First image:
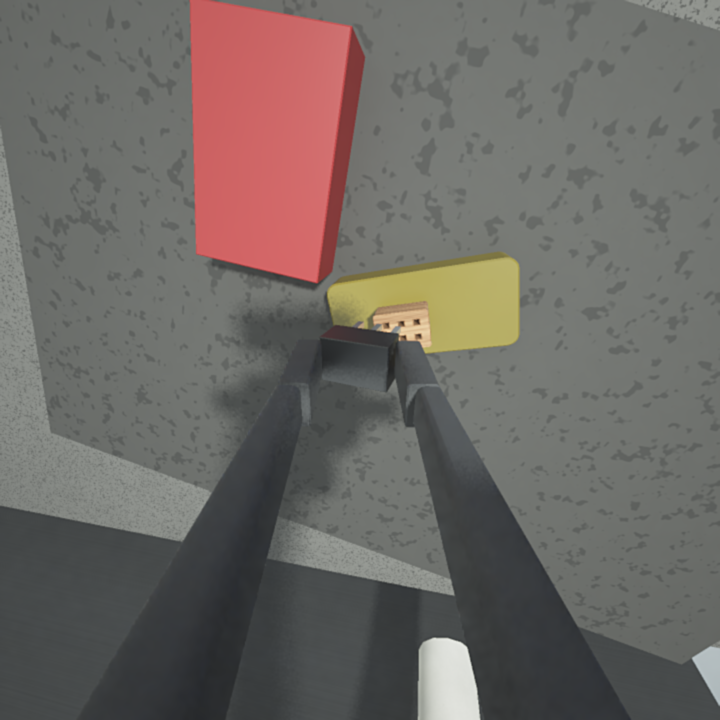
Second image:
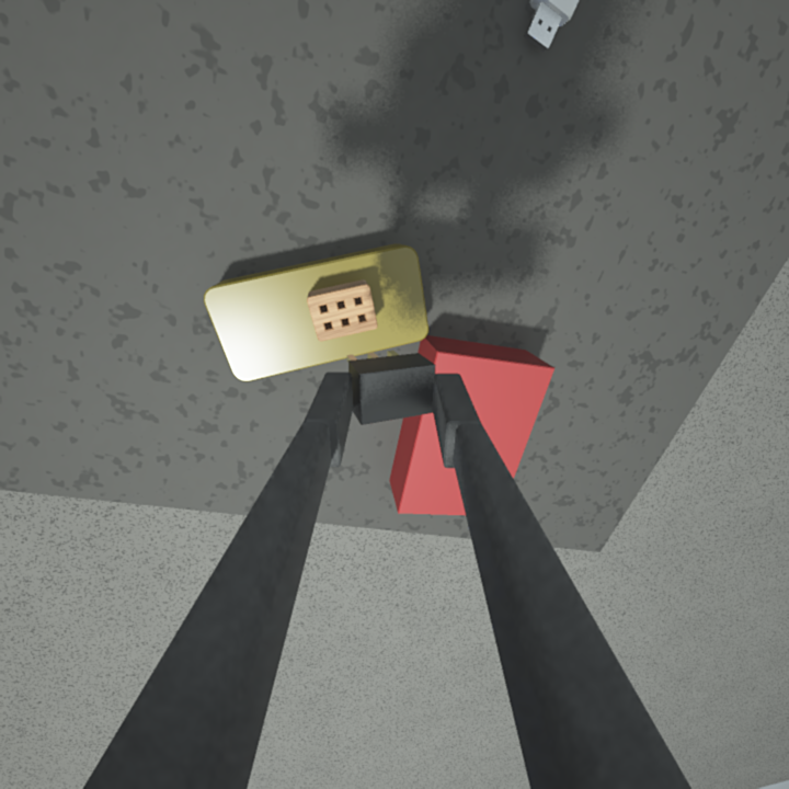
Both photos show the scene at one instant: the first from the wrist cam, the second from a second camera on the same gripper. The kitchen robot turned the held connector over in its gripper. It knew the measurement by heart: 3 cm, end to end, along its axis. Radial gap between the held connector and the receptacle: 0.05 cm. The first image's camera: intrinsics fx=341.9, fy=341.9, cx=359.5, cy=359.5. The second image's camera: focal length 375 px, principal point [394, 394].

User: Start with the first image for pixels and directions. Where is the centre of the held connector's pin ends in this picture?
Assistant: [379, 335]

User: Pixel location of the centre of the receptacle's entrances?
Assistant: [402, 331]

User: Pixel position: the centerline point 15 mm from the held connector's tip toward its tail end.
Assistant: [367, 349]

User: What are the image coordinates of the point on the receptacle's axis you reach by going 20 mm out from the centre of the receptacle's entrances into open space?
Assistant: [399, 346]

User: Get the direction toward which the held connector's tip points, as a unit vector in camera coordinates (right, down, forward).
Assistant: [0.35, -0.40, 0.84]

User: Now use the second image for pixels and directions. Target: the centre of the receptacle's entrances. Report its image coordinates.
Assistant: [343, 313]

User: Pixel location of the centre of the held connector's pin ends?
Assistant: [370, 365]

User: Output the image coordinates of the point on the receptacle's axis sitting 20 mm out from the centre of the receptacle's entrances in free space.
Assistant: [345, 324]

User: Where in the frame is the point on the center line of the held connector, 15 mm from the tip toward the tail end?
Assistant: [383, 379]

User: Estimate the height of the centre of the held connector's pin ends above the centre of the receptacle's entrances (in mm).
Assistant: 38

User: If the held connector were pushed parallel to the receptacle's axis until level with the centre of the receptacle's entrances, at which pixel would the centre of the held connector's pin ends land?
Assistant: [361, 338]

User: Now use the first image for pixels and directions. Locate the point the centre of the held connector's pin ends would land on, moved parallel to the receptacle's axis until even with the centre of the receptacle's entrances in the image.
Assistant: [388, 309]

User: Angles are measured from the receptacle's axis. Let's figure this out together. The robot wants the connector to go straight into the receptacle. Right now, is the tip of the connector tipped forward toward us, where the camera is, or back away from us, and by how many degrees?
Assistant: Forward toward us, 3 degrees.

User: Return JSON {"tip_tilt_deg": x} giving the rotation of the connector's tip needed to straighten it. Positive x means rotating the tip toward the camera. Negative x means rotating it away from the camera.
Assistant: {"tip_tilt_deg": -3}

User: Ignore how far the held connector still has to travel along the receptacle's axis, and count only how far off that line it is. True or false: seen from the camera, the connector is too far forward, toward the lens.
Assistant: True

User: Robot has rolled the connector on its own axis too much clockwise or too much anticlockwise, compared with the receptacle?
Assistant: clockwise

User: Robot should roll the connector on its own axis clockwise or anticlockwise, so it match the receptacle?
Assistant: anticlockwise

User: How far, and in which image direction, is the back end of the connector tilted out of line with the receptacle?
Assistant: 10° to the left

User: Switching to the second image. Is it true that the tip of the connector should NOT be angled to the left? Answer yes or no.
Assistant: yes

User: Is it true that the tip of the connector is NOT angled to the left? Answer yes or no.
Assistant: no
